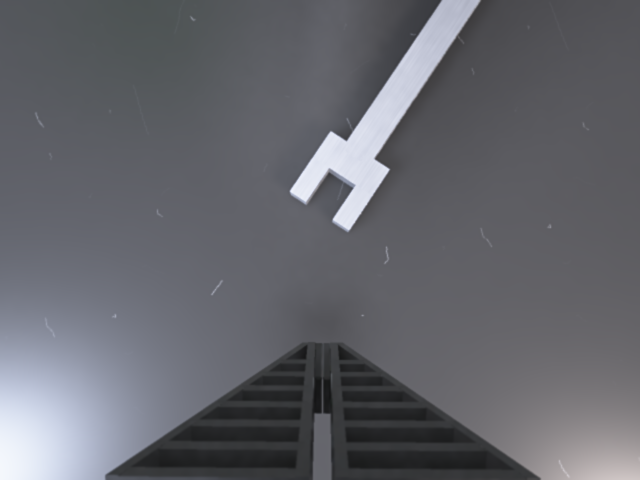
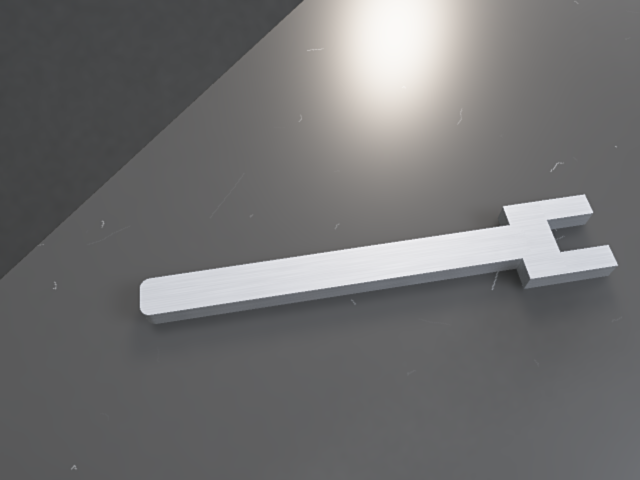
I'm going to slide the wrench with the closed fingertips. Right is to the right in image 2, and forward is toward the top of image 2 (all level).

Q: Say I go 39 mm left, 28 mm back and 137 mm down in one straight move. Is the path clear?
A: Yes.
